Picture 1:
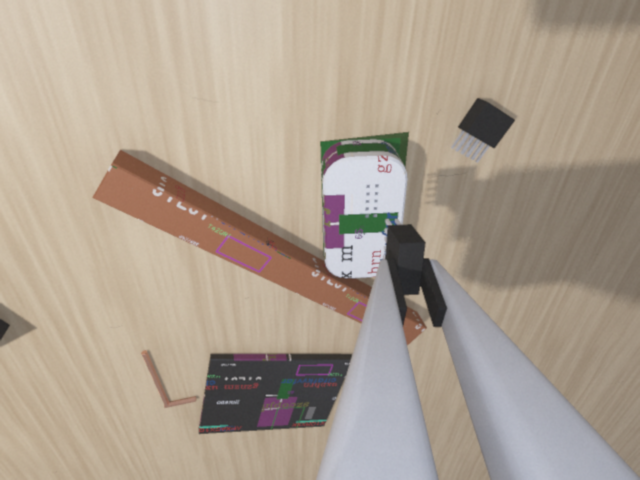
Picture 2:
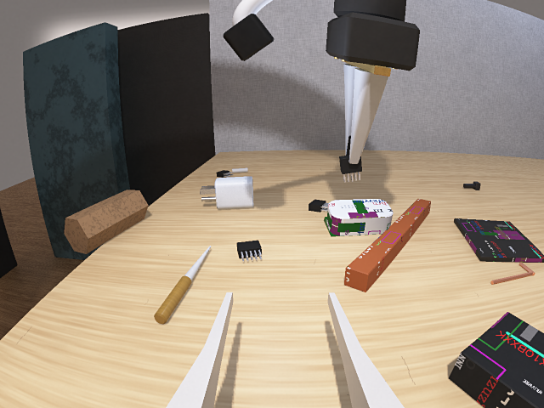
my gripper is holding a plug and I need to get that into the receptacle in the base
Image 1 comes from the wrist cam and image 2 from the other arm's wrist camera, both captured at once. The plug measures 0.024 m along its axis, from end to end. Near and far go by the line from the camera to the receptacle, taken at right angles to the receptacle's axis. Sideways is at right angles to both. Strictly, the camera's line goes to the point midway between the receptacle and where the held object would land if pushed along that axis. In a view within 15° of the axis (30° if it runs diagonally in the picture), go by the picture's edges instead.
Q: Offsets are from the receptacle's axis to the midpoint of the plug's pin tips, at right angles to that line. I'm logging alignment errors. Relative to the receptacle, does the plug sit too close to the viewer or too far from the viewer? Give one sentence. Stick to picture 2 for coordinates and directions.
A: It sits too far from the viewer.
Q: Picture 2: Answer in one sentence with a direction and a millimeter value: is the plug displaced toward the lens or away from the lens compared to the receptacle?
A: It is displaced 3.1 mm away from the lens.
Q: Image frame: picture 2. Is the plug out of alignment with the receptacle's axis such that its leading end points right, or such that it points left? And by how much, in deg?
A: 9° right
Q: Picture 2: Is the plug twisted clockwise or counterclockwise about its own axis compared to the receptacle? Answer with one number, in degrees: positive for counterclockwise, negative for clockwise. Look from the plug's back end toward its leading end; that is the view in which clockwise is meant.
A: -2
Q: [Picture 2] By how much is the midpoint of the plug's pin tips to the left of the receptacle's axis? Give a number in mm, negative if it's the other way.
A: -0.5
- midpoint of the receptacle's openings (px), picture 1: (371, 201)
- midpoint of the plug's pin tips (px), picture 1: (390, 238)
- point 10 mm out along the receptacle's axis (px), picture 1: (375, 213)
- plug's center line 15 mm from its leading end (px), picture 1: (402, 257)
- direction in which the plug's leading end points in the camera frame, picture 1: [-0.08, -0.42, 0.90]
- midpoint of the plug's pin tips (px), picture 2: (352, 180)
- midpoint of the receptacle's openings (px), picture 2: (348, 206)
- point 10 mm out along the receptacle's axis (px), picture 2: (349, 197)
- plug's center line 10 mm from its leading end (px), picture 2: (351, 170)
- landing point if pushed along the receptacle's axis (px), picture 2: (349, 204)
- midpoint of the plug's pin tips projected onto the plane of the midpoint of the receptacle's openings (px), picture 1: (378, 204)
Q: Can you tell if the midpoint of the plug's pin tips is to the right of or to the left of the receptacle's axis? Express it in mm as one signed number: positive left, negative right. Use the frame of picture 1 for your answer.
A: -2.3
